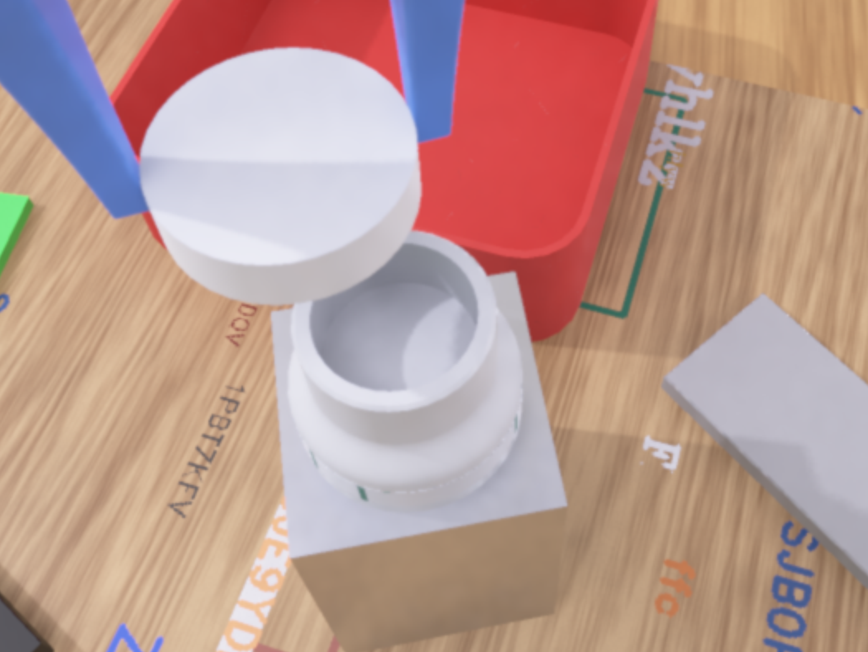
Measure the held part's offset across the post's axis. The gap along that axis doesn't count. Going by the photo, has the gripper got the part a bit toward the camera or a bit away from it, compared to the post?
A bit away from the camera, 12 mm.
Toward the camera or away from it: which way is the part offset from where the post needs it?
Away
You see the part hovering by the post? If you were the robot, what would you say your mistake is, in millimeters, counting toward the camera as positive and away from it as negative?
-12 mm
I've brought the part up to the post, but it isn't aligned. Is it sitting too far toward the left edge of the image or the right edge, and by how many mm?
The left edge, 13 mm
